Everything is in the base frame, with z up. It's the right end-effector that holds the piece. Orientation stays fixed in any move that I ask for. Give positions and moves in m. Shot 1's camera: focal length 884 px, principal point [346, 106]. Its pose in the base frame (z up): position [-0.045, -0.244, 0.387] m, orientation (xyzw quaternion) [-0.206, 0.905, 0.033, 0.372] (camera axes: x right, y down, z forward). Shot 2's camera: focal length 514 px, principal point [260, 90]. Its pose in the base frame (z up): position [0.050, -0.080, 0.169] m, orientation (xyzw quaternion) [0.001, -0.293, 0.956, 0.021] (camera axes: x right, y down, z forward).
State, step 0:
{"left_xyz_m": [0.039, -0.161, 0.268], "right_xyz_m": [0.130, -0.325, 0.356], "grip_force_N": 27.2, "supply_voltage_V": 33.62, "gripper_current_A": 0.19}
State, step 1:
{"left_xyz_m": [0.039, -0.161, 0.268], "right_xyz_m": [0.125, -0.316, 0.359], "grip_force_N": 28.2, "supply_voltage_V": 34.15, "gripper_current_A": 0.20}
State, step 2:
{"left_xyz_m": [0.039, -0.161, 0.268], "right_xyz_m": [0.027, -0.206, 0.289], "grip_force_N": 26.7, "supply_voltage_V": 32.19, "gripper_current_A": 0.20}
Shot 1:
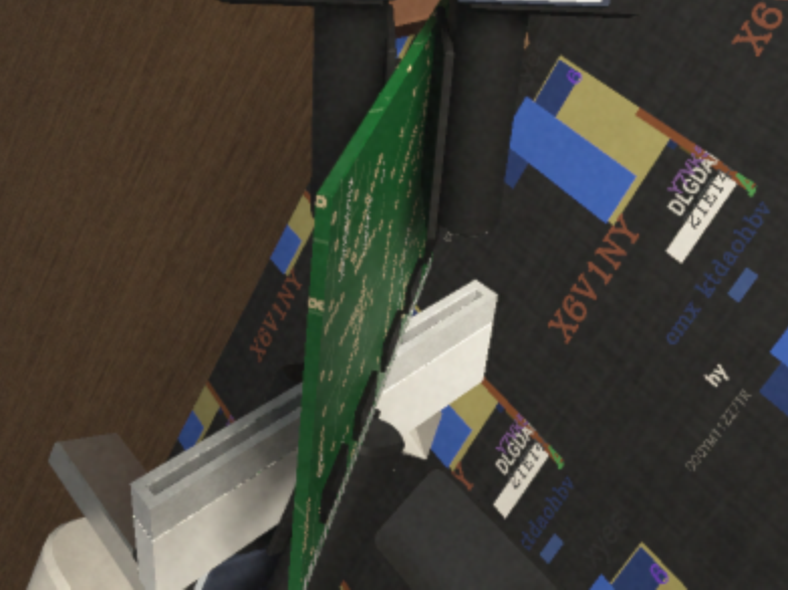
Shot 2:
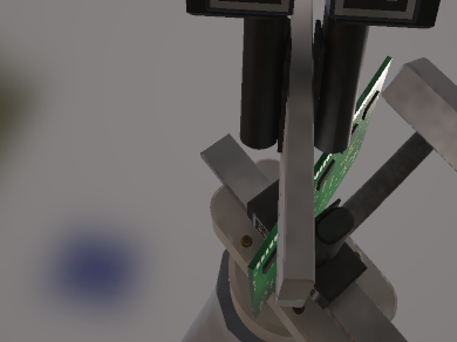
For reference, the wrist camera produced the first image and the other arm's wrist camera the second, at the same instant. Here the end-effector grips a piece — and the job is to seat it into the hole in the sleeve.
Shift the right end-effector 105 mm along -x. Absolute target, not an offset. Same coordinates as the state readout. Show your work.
Now at [0.027, -0.206, 0.289]
Move by [-0.105, 0.000, 0.000]
x: 0.027 - 0.105 = -0.078
y: -0.206 + 0.000 = -0.206
z: 0.289 + 0.000 = 0.289
So: [-0.078, -0.206, 0.289]
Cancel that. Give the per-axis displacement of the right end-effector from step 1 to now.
[-0.098, 0.110, -0.070]
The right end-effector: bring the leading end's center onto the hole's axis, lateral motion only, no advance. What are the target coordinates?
[0.037, -0.206, 0.288]
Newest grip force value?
26.7 N
